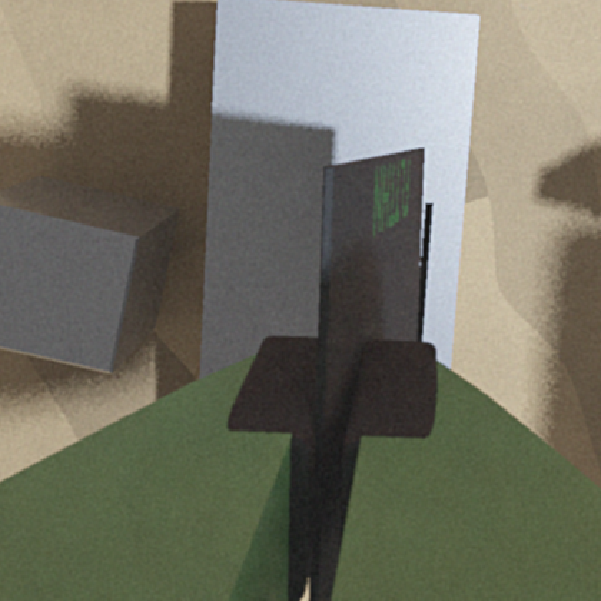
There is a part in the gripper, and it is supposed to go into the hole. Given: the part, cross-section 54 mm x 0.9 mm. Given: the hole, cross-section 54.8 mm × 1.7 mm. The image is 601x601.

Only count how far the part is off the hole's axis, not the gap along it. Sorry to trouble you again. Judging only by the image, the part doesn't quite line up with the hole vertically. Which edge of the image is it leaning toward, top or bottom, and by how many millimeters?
Top, 15.7 mm

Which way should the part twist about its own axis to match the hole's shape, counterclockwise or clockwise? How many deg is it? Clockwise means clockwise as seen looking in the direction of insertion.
clockwise, 2.1 degrees

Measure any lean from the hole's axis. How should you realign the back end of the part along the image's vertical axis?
Tilt it down

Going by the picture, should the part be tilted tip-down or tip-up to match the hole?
tip-up

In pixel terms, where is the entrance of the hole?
[419, 336]

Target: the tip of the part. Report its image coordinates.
[415, 315]

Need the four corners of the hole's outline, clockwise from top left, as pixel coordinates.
[424, 205], [433, 206], [413, 462], [405, 461]

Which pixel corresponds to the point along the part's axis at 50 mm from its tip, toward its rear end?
[373, 384]

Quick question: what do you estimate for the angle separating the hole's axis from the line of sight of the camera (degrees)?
14.9 degrees

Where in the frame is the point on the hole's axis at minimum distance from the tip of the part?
[416, 409]

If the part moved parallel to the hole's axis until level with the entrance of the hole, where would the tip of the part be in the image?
[417, 259]
